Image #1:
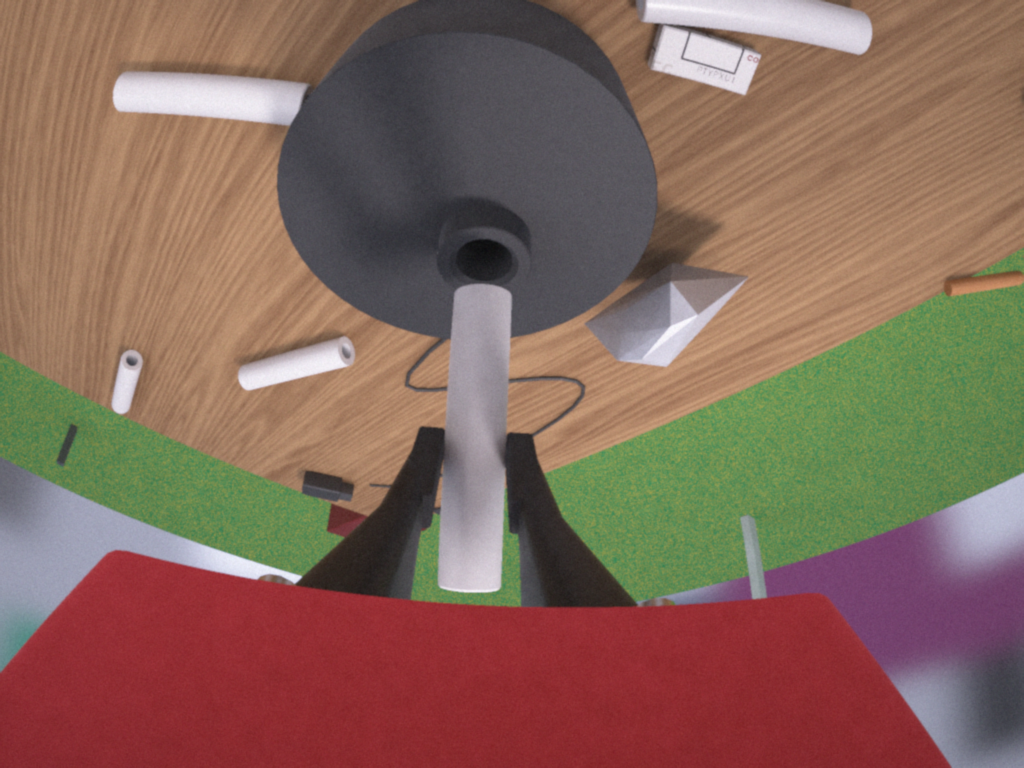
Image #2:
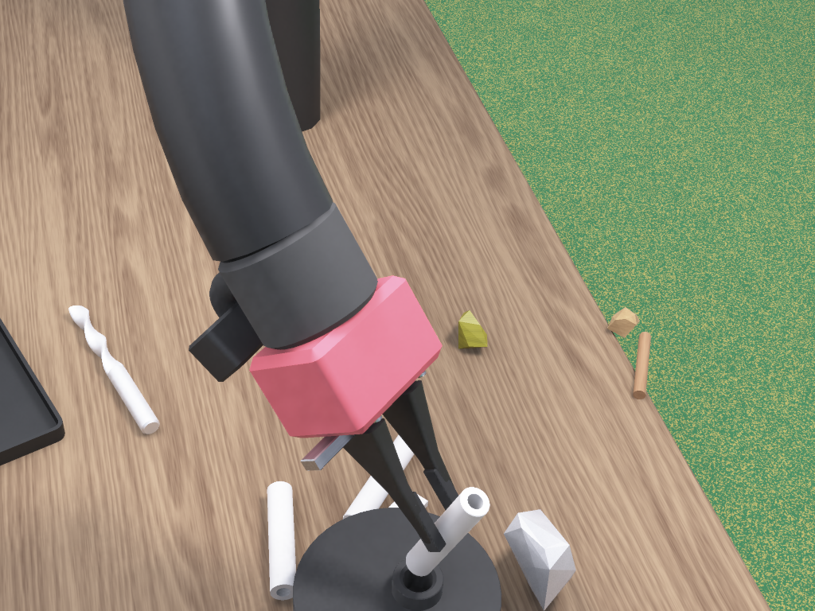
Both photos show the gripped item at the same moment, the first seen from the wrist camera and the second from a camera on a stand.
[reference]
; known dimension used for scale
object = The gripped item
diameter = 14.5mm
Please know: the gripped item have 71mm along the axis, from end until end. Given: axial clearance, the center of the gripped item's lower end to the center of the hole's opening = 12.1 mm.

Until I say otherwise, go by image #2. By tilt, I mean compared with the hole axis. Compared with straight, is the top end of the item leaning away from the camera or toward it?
Toward
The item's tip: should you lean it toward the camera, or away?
toward
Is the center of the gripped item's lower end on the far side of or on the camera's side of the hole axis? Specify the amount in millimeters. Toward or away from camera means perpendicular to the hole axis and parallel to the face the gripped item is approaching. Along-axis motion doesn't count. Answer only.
far side, 0.5 mm
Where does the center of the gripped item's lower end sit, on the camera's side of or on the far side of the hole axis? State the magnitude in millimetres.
far side, 0.5 mm
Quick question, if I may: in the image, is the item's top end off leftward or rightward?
It is off 18° rightward.
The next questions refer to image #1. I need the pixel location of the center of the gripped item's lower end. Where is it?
(483, 295)
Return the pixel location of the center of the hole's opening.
(483, 264)
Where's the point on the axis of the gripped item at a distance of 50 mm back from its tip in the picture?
(472, 498)
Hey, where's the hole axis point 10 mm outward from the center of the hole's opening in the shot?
(481, 290)
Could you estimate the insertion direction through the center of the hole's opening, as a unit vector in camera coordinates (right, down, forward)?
[0.02, -0.82, 0.57]
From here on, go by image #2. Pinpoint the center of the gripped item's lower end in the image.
(419, 562)
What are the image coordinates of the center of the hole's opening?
(418, 577)
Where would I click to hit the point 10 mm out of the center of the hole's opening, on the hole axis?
(419, 565)
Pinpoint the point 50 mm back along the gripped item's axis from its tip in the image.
(457, 520)
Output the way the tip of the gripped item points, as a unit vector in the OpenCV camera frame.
[-0.35, 0.55, 0.76]
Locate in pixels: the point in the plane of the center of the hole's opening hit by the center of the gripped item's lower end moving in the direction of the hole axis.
(418, 576)
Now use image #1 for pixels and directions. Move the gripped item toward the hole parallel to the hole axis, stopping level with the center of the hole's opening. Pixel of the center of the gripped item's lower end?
(485, 263)
